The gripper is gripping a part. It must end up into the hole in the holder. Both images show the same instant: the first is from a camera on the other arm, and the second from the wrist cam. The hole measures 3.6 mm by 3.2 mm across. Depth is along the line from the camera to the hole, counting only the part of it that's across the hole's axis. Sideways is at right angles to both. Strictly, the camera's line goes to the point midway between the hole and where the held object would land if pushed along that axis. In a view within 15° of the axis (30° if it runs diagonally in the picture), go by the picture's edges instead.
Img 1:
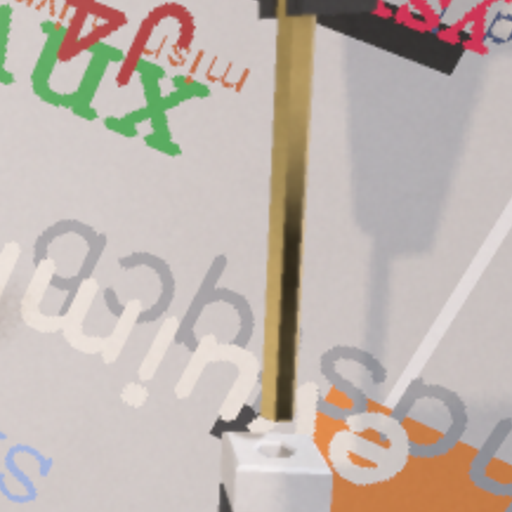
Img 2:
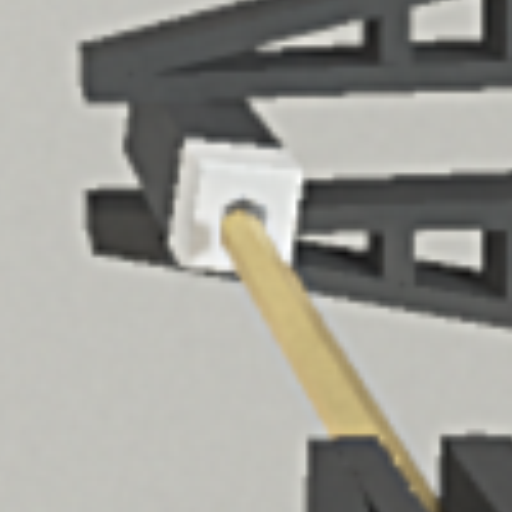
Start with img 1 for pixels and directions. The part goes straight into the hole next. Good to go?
Not yet. Twist the part 7 deg clockwise, as seen from its back end. Shift the part 1.1 mm nearer to the camera. Then slide it straight in.

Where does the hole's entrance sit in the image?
[274, 449]

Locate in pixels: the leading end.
[277, 417]

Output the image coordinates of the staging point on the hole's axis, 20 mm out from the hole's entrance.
[287, 253]

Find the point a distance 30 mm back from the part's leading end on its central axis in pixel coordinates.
[292, 113]

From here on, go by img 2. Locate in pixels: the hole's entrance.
[242, 221]

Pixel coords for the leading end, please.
[238, 230]

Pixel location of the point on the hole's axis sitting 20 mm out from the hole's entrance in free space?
[314, 335]

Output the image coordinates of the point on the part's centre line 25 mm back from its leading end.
[336, 391]

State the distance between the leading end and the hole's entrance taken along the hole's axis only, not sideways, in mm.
3.0 mm

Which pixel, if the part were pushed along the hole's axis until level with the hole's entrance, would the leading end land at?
[229, 215]

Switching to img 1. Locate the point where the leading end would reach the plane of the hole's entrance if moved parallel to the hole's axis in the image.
[276, 444]
